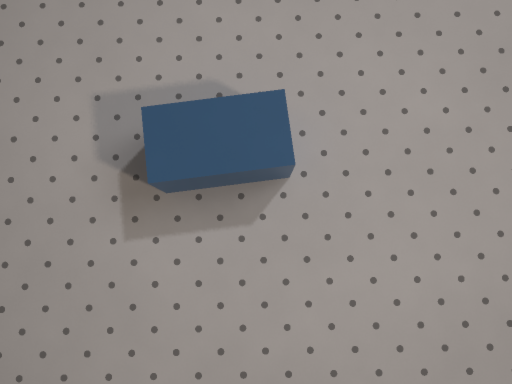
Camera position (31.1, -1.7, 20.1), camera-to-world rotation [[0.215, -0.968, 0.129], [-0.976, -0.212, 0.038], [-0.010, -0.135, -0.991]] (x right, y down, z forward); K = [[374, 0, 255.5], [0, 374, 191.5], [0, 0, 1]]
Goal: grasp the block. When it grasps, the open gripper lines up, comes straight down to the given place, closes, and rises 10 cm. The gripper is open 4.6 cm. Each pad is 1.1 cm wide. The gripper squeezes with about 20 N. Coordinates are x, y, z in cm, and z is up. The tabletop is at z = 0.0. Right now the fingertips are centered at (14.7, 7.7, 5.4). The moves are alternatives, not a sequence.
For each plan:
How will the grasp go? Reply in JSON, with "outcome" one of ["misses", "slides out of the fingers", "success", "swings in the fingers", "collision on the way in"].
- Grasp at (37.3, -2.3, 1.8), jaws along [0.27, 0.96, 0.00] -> {"outcome": "collision on the way in"}
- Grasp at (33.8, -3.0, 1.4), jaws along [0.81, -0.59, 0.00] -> {"outcome": "misses"}
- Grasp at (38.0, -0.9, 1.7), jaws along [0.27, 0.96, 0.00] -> {"outcome": "slides out of the fingers"}
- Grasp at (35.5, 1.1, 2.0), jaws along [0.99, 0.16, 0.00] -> {"outcome": "success"}
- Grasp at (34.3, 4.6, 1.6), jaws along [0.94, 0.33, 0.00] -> {"outcome": "success"}
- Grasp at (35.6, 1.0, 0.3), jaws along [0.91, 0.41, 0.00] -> {"outcome": "success"}
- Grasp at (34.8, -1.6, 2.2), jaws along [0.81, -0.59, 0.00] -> {"outcome": "slides out of the fingers"}
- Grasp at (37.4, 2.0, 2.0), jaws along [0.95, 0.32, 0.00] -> {"outcome": "collision on the way in"}
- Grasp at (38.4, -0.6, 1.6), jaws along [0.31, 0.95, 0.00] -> {"outcome": "slides out of the fingers"}
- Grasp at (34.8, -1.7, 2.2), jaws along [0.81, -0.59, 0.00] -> {"outcome": "slides out of the fingers"}
